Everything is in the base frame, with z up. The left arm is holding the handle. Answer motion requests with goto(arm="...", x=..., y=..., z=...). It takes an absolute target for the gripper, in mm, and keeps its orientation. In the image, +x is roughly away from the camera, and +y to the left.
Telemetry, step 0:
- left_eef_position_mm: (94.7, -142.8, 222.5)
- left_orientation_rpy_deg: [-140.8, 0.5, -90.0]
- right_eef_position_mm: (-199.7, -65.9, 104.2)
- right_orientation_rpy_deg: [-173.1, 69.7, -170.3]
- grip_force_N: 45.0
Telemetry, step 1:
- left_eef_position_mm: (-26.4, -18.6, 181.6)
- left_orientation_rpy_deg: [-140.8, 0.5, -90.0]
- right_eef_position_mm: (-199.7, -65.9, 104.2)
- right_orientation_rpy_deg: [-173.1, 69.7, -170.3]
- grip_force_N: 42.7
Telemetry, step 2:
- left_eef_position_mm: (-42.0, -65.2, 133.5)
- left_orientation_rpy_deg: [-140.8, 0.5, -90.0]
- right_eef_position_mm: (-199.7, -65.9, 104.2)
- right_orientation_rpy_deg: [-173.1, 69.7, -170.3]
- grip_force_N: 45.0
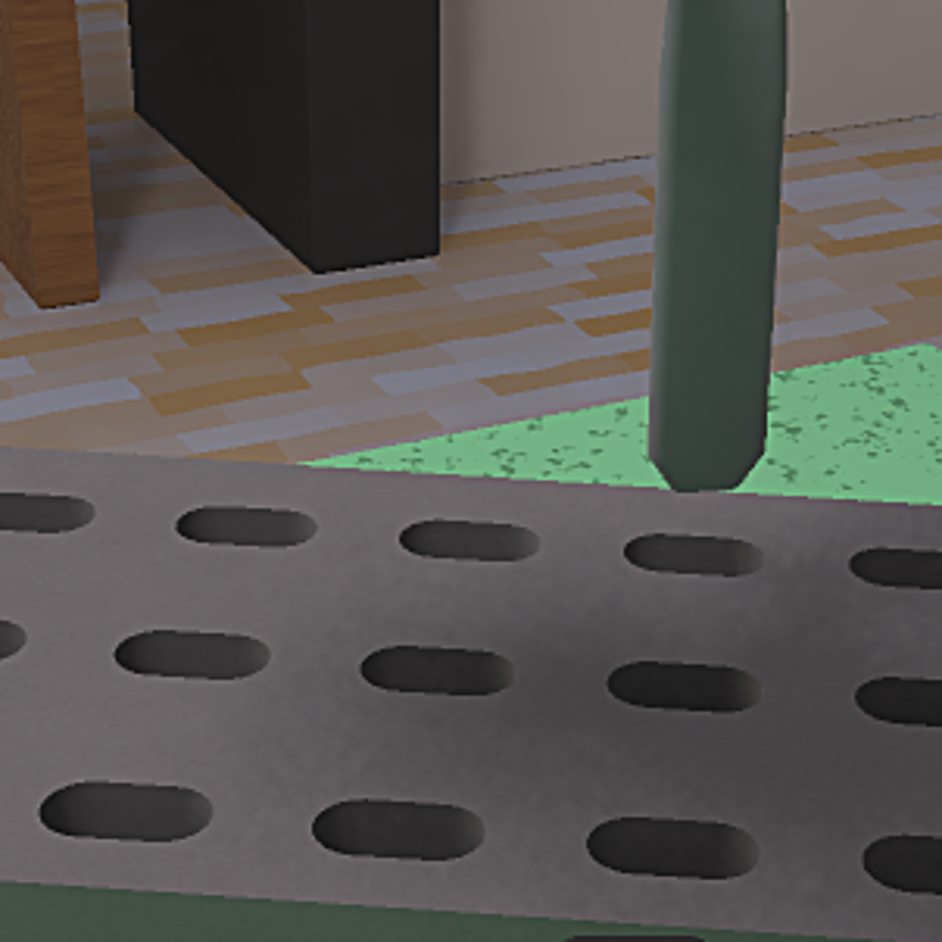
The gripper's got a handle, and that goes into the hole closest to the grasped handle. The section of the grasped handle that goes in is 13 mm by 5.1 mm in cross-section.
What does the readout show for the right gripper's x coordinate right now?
-199.7 mm
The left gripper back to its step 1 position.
goto(arm="left", x=-26.4, y=-18.6, z=181.6)
